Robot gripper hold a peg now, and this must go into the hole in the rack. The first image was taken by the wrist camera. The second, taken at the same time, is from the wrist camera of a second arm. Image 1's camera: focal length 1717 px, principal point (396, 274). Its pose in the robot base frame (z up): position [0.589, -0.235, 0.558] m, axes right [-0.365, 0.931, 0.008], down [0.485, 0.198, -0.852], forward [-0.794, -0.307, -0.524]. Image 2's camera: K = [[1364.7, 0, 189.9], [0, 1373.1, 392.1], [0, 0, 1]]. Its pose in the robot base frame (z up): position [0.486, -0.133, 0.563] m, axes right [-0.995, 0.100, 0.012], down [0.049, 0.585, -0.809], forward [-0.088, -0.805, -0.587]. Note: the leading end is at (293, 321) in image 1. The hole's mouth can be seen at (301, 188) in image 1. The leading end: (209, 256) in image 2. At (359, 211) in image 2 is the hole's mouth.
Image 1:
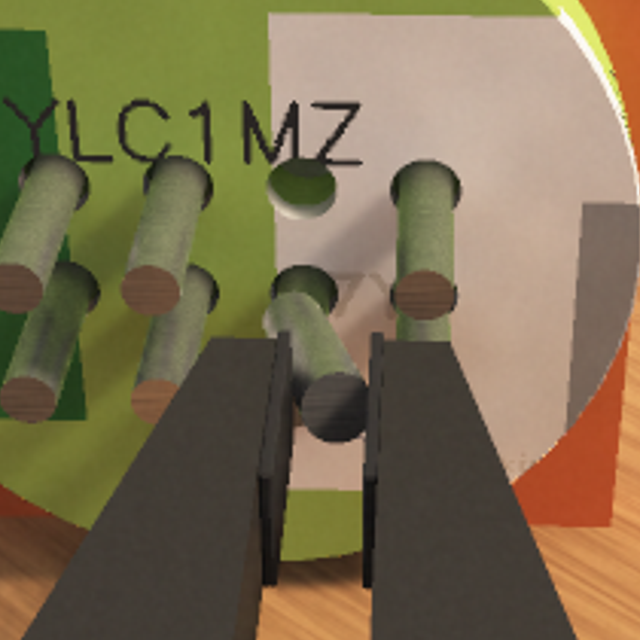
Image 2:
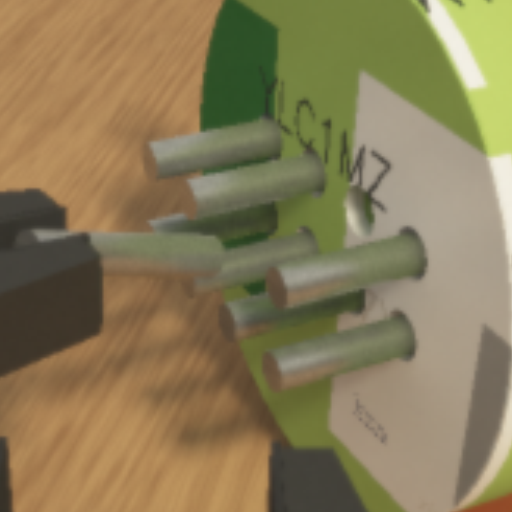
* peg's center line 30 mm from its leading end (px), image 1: (337, 407)
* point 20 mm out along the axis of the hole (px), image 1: (288, 288)
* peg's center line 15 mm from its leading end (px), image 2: (124, 254)
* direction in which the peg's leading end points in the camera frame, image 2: [0.74, -0.05, 0.67]
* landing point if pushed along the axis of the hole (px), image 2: (362, 219)
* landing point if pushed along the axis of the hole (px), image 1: (309, 197)

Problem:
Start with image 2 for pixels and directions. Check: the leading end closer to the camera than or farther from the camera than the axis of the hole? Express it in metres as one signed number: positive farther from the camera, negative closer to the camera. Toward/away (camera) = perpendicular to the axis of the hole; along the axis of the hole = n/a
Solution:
-0.0002

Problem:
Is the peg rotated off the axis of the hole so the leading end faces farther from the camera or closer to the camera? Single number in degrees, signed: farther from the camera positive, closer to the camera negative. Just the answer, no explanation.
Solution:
+20

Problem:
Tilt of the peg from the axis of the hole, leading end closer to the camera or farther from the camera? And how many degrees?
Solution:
farther, 20°

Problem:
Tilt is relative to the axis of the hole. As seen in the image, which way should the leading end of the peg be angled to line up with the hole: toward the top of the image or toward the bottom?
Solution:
top

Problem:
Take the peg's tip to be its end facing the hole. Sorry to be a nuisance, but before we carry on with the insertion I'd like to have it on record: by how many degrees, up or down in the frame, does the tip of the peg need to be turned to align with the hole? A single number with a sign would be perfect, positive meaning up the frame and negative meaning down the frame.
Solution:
+11°

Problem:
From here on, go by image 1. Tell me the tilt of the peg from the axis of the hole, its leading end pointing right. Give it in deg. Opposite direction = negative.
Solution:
-8

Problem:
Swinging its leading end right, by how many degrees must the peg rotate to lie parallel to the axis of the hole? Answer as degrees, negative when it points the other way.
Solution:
+8
